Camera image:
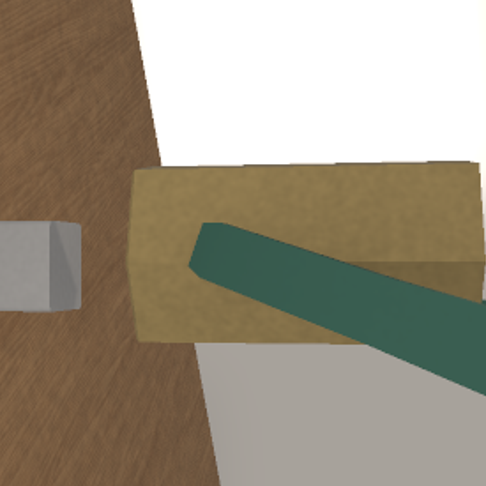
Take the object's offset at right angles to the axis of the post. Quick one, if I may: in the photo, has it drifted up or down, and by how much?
Up, 2 mm
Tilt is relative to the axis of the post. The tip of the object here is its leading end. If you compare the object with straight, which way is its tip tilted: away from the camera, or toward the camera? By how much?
Toward the camera, 7.0 degrees
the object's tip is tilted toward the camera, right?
yes
